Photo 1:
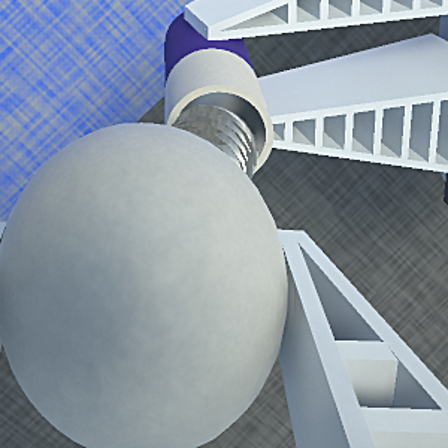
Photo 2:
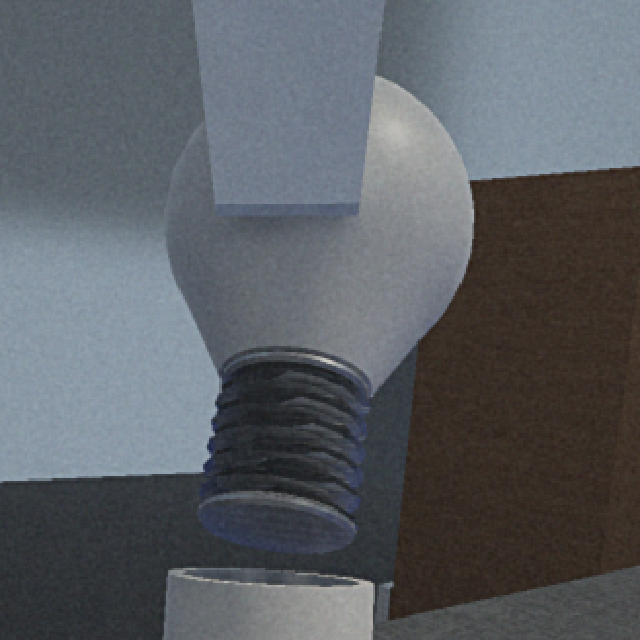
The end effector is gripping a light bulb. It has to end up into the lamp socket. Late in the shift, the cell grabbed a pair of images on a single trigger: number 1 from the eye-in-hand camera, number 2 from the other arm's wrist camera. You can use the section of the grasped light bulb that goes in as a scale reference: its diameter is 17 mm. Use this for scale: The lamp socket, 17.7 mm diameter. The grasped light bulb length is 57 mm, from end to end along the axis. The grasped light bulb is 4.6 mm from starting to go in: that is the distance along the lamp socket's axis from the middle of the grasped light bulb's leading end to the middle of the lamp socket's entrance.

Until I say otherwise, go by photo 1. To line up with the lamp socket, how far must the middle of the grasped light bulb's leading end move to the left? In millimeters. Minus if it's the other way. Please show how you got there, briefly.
Leading end at x=213, y=147, lamp socket at x=219, y=135
Gap along the axis ≈ 4.6 mm
Pushed straight in, it lands at x=211, y=134
Its miss has a component of 7.7 px to the left
Scale that way ≈ 5.25 px/mm
Offset = 7.7 / 5.25 = 1.5 mm
=> -1.5
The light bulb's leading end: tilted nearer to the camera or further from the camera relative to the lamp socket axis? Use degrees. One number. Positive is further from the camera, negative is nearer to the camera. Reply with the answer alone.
8
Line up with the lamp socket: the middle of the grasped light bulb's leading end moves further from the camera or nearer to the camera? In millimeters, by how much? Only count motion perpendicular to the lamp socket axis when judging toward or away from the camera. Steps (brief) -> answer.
Photo 1: leading end at x=213, y=147, lamp socket at x=219, y=135
Photo 2: leading end at x=274, y=530, lamp socket at x=270, y=577
Let g be the gap along the axis, d the offset away from photo 1's camera, and s the offset to the right in photo 1
s ≈ -1.5 mm
In photo 1 it looks 1.9 mm out along the axis: 0.49 g + 0.87 d + 0.01 s = 1.9
In photo 2 it looks 4.7 mm out along the axis: 1.0 g - 0.01 d - 0.07 s = 4.7
Solving: g = 4.6 mm, d = -0.4 mm
=> further, 0.4 mm
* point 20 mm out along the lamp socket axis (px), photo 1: x=230, y=199
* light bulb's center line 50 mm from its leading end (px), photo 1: x=104, y=334
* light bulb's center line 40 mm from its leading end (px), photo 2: x=318, y=217
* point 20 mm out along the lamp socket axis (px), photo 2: x=281, y=380
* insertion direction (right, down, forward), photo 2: [-0.06, 0.99, -0.11]
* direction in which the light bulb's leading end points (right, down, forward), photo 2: [-0.14, 0.90, -0.42]
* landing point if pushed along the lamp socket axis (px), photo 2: x=272, y=576
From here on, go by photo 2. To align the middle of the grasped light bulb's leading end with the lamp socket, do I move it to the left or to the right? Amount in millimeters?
left, 0.2 mm
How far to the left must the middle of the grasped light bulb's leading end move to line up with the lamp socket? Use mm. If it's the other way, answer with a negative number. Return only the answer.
0.2
